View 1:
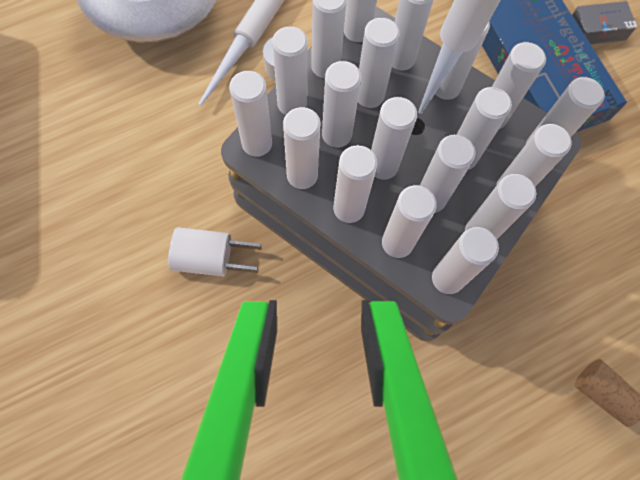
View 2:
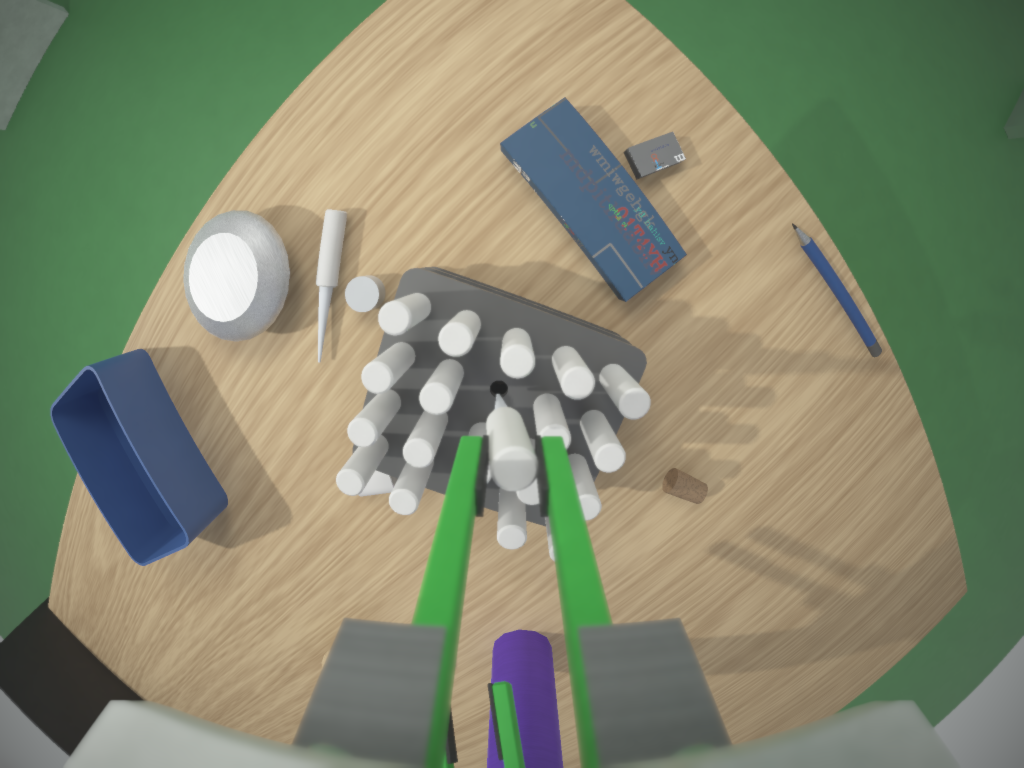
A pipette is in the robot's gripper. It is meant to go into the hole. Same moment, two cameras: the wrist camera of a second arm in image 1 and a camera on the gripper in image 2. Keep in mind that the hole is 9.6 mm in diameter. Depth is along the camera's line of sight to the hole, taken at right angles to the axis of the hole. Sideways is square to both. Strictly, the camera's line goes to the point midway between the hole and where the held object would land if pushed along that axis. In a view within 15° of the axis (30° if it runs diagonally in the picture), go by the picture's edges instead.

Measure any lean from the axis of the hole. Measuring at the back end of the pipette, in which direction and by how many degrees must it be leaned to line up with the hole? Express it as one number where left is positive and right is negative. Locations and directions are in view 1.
+4.2°
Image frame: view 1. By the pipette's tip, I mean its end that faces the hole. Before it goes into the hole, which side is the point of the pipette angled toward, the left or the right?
It's angled toward the left.
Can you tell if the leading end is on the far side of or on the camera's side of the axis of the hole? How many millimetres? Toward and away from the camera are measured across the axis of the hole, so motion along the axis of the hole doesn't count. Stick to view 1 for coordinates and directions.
0 mm
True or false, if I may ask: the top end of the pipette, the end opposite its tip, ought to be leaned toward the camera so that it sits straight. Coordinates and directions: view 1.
True
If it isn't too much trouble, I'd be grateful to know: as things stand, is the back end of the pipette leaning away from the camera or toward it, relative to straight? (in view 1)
Away
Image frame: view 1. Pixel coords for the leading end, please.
(420, 112)
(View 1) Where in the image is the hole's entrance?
(415, 126)
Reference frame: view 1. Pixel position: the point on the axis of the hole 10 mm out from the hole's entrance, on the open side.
(419, 115)
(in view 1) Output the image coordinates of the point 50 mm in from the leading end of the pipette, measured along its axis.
(457, 38)
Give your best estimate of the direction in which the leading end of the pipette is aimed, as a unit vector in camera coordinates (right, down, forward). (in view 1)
[-0.12, 0.35, 0.93]
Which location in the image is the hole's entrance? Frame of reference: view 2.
(498, 389)
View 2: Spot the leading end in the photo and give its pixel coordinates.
(498, 395)
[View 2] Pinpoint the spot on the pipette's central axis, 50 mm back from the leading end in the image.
(504, 423)
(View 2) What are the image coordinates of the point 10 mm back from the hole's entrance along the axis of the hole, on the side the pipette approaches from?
(498, 394)
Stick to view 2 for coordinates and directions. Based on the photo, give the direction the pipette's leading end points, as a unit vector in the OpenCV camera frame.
[-0.08, -0.20, 0.98]
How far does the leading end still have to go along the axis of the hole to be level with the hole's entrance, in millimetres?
12 mm
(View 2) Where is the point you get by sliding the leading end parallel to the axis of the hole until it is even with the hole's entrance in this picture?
(498, 388)
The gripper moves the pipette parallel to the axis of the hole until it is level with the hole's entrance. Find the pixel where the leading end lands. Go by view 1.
(415, 125)
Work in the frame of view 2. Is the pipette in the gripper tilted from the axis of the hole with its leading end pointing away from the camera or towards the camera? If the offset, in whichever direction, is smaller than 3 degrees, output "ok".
away
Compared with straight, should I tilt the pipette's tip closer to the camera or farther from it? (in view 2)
Closer to the camera.
